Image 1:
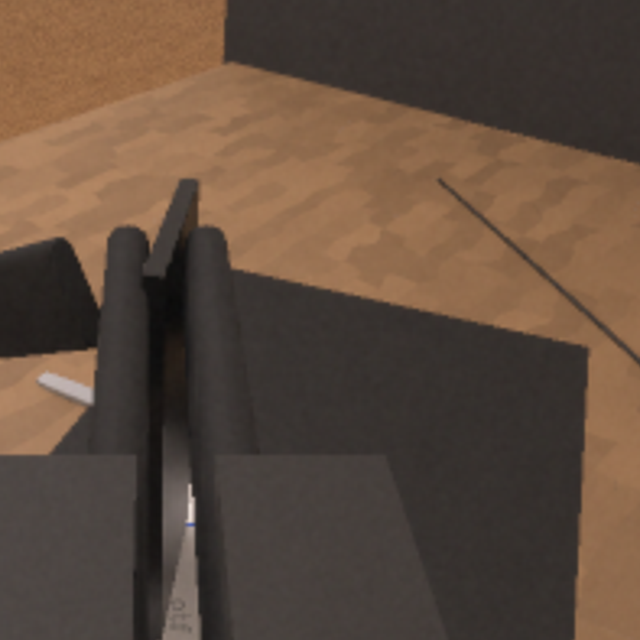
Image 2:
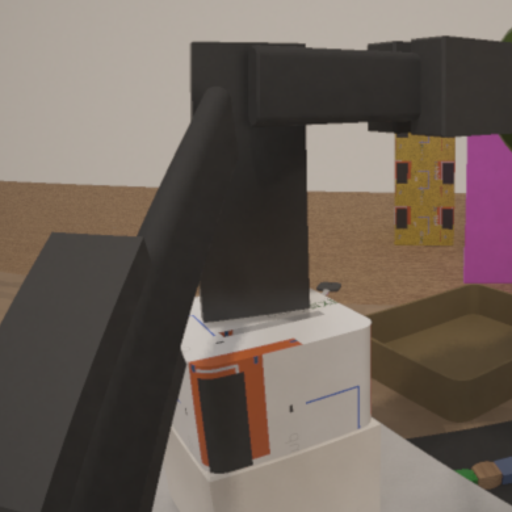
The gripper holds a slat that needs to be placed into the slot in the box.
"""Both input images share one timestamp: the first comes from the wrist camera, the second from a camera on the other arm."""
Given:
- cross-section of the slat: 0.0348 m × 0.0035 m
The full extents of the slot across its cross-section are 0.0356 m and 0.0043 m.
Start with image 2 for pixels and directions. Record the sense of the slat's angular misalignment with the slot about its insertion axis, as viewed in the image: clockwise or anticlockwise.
clockwise

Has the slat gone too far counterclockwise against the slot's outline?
No

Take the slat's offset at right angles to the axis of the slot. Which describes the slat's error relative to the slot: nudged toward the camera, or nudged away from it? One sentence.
It's nudged away from the camera.

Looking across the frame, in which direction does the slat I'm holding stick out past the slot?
To the left.

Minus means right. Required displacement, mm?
-5 mm

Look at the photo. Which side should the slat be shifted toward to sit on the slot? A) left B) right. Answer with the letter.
B

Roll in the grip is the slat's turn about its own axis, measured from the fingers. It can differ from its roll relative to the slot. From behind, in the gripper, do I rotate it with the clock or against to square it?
against

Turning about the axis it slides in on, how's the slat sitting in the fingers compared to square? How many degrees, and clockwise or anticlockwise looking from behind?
11.0 degrees clockwise
